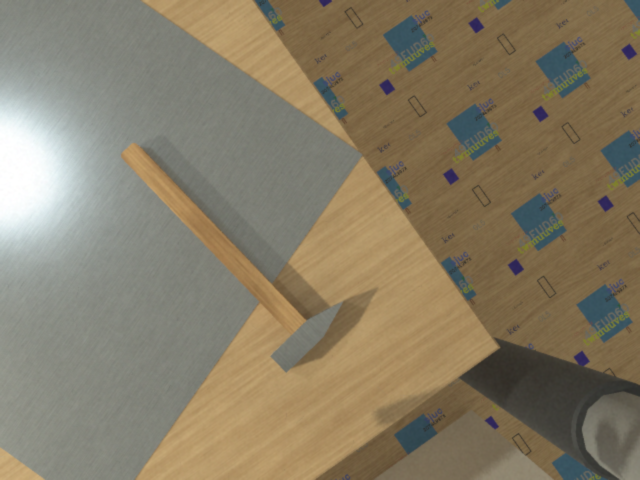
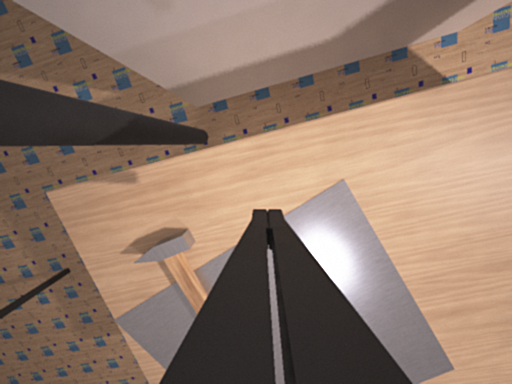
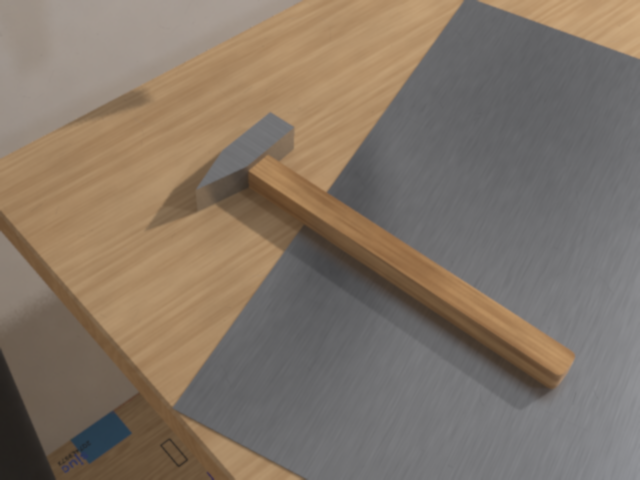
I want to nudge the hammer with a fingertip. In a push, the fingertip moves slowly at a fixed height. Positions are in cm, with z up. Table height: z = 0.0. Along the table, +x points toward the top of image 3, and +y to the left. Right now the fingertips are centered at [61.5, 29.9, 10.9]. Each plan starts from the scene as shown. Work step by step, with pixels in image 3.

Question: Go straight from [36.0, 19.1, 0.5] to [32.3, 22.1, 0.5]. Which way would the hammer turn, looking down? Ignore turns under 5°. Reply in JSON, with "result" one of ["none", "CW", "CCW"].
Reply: Center of mass: [271, 173]
Path: [558, 324] to [515, 379]
Looking along the push, its line passes 20.0 cm left of the center of mass.
Pushing on the left turns it clockwise.
Answer: {"result": "CW"}

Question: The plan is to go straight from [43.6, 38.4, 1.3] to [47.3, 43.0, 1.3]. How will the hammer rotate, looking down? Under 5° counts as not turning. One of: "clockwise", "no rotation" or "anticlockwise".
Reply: Center of mass: [271, 173]
Path: [234, 207] to [165, 161]
Looking along the push, its line passes 3.8 cm left of the center of mass.
Pushing on the left turns it clockwise.
Answer: clockwise

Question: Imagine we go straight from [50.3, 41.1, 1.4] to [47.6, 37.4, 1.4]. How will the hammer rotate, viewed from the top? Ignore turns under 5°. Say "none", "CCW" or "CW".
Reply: Center of mass: [271, 173]
Path: [198, 127] to [253, 158]
The line of the push goes through the center of mass.
That leaves almost no lever to turn it.
Answer: none

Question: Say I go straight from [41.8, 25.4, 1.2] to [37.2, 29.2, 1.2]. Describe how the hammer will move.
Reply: Center of mass: [271, 173]
Path: [443, 237] to [385, 297]
Looking along the push, its line passes 11.5 cm left of the center of mass.
Pushing on the left turns it clockwise.
Answer: It slides, and turns clockwise by about 20° (seen from above).

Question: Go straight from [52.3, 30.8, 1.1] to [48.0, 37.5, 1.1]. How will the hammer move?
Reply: Center of mass: [271, 173]
Path: [352, 114] to [250, 157]
Looking along the push, its line passes 1.8 cm right of the center of mass.
Pushing on the right turns it counterclockwise.
Answer: It slides, and turns counterclockwise by about 25° (seen from above).

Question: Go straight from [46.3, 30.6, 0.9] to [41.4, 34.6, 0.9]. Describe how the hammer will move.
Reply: Center of mass: [271, 173]
Path: [357, 182] to [293, 240]
Looking along the push, its line passes 4.6 cm left of the center of mass.
Pushing on the left turns it clockwise.
Answer: It slides, and turns clockwise by about 40° (seen from above).

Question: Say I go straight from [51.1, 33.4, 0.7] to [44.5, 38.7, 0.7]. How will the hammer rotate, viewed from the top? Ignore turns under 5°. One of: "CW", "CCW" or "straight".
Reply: Center of mass: [271, 173]
Path: [315, 129] to [230, 201]
Looking along the push, its line passes 0.5 cm right of the center of mass.
Pushing on the right turns it counterclockwise.
Answer: CCW

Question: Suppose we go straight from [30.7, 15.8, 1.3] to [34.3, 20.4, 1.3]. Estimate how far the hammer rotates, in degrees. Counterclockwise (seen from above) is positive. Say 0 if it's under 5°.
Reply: Center of mass: [271, 173]
Path: [636, 402] to [542, 343]
Looking along the push, its line passes 0.2 cm left of the center of mass.
That leaves almost no lever to turn it.
Answer: 0
